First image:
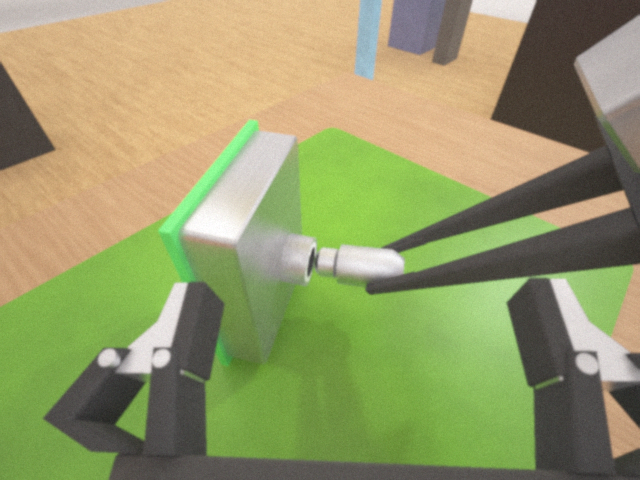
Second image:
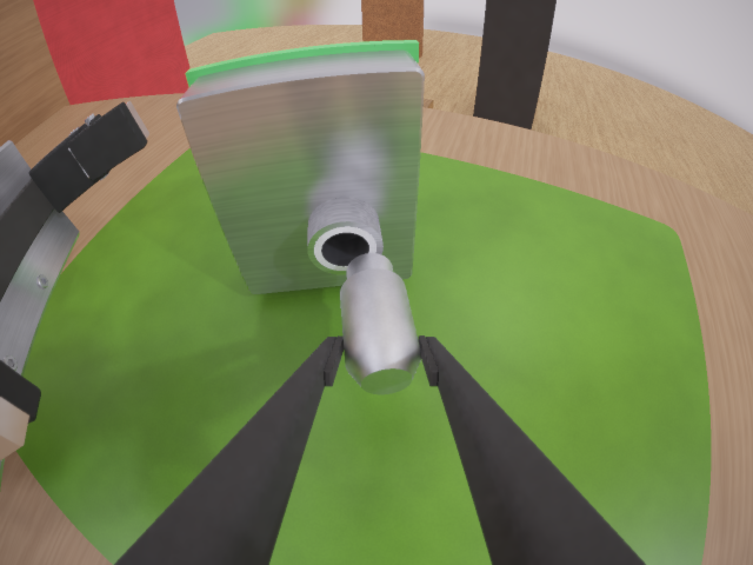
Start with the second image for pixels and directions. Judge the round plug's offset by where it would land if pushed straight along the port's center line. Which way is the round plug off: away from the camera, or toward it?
away
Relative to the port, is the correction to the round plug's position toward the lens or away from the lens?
Toward the lens
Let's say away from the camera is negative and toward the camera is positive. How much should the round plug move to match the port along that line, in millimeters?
+8 mm
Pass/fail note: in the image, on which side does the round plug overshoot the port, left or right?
Right
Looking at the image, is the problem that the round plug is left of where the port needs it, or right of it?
It's right of it.
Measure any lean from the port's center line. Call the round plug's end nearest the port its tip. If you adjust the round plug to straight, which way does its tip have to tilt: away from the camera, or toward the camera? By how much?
Toward the camera, 6 degrees
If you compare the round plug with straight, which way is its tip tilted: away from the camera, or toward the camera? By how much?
Away from the camera, 6 degrees
